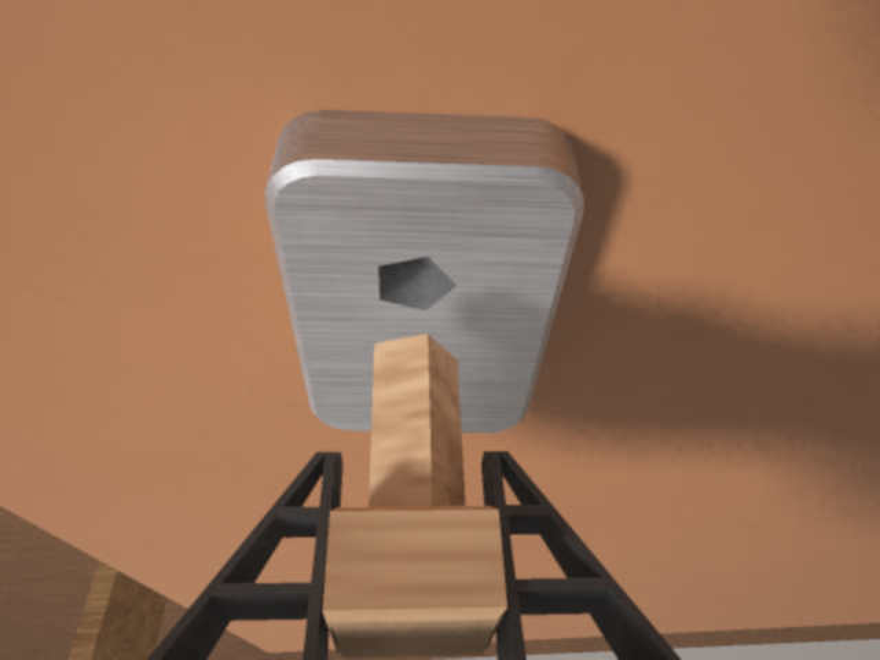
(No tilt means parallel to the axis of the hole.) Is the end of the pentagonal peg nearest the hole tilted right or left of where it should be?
left
